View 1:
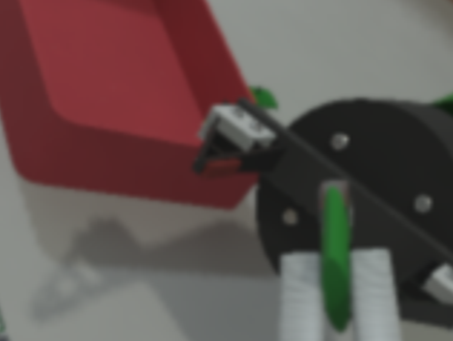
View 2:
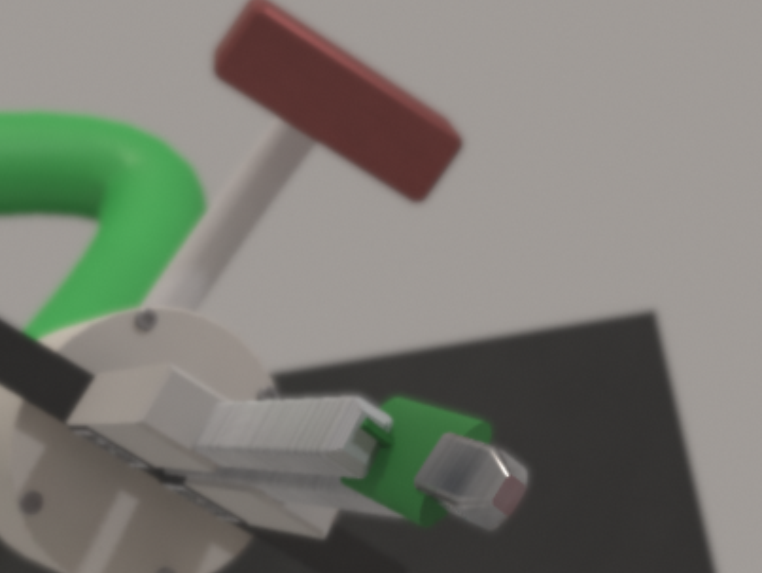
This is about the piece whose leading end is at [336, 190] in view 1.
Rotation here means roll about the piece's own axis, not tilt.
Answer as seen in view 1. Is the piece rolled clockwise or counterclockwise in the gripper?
counterclockwise
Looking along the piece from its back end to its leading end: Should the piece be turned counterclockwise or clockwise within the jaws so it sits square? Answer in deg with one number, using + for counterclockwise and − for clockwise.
-4.3
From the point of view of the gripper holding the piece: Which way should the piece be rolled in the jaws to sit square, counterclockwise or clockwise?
clockwise
